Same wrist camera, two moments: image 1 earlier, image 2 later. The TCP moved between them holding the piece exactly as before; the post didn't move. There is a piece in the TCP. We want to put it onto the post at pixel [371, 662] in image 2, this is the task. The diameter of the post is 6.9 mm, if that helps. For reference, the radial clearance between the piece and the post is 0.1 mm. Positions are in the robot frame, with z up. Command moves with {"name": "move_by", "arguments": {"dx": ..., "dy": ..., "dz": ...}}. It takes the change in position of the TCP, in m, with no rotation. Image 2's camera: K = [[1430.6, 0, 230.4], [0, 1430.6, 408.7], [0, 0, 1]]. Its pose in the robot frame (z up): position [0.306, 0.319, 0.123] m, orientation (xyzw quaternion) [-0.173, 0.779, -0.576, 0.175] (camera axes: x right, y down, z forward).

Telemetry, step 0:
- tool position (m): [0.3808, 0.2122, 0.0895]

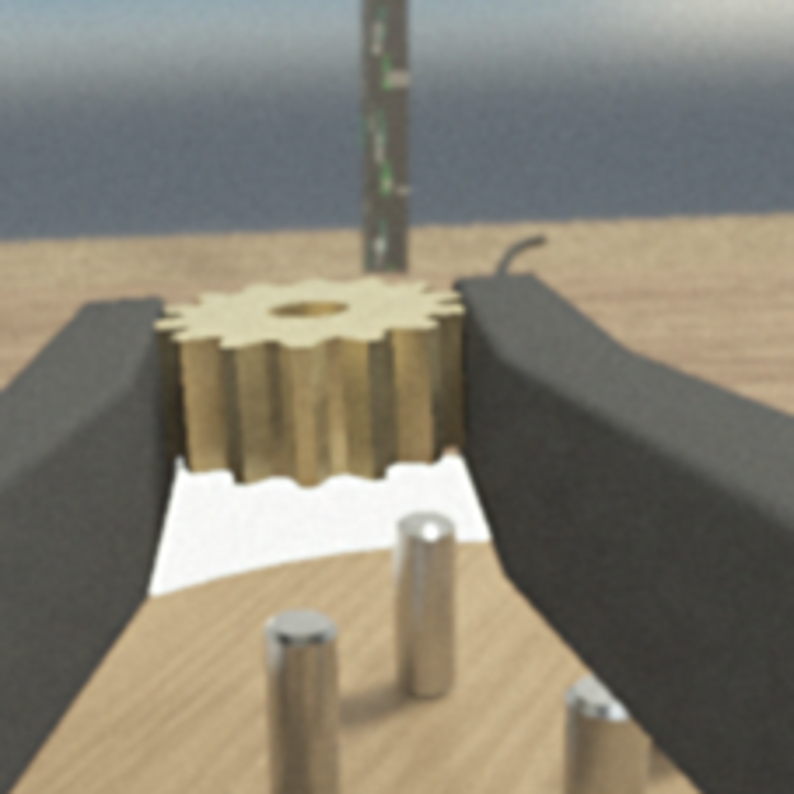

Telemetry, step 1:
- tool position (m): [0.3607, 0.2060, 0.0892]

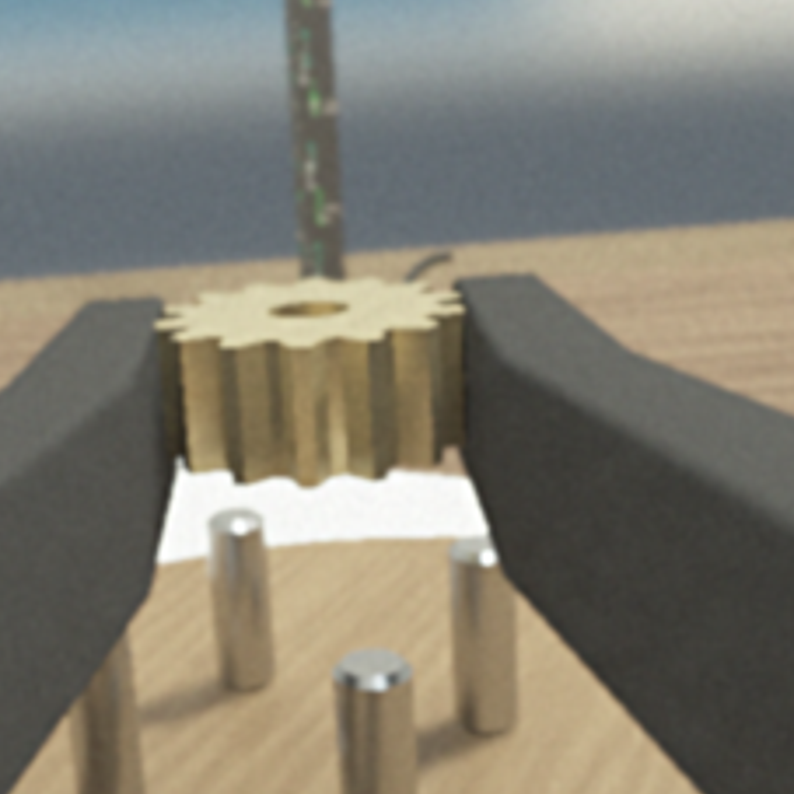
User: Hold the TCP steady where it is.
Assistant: {"name": "move_by", "arguments": {"dx": 0.0000, "dy": 0.0000, "dz": 0.0000}}
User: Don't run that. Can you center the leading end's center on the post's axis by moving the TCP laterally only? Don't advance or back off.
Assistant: {"name": "move_by", "arguments": {"dx": -0.0065, "dy": 0.0052, "dz": 0.0000}}
